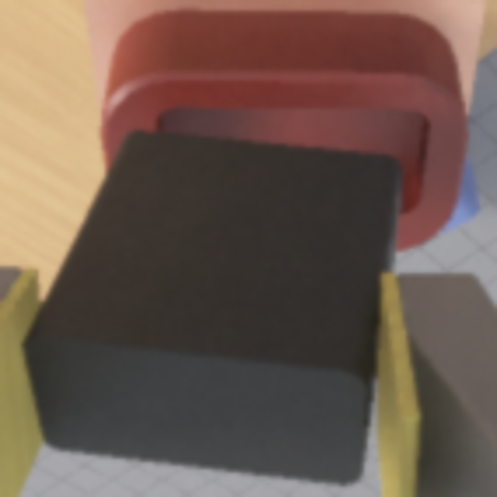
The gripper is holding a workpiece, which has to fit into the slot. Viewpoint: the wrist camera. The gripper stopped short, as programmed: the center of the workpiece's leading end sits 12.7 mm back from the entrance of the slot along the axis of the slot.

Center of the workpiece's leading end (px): [262, 198]
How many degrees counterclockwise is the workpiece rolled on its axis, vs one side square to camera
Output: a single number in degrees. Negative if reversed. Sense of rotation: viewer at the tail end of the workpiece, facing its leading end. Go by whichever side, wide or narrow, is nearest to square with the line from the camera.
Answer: 15
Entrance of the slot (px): [293, 163]
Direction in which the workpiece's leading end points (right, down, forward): [0.14, -0.68, 0.72]
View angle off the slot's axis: 39 deg
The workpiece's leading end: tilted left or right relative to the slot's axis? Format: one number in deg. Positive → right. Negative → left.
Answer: 9
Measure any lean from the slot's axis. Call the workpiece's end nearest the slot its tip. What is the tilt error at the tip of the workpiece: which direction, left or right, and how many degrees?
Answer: Right, 9°
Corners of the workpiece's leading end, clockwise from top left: [121, 126], [404, 154], [395, 265], [133, 237]
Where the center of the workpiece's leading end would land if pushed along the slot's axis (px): [263, 141]
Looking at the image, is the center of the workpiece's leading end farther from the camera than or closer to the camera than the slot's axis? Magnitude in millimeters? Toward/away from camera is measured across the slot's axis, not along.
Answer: Closer, 4.1 mm
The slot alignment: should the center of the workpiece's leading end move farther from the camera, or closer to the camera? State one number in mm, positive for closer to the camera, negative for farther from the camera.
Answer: -4.1
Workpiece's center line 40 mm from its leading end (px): [200, 399]
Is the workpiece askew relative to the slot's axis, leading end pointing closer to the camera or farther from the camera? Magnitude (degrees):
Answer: Farther, 5 deg
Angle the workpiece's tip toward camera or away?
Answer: toward
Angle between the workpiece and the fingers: 20 deg
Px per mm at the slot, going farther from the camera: 5.2
